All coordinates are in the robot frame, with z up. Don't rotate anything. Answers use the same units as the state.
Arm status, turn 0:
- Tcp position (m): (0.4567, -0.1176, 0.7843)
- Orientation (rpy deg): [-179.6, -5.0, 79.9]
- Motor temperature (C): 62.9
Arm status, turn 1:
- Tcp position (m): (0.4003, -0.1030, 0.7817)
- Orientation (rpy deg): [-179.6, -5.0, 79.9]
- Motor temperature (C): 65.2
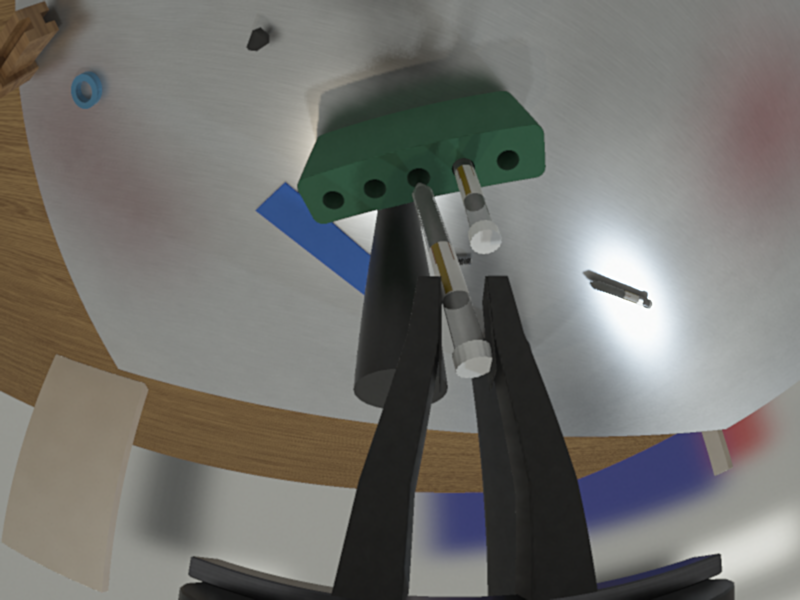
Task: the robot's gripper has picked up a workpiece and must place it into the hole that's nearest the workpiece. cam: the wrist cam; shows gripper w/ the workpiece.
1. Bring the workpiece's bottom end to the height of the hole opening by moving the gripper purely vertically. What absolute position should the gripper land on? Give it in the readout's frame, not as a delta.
(0.4003, -0.1030, 0.7777)
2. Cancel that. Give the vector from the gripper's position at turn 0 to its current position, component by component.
(-0.0564, 0.0146, -0.0026)
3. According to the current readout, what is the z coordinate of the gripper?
0.7817 m
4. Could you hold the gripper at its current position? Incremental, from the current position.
(0.0000, 0.0000, 0.0000)
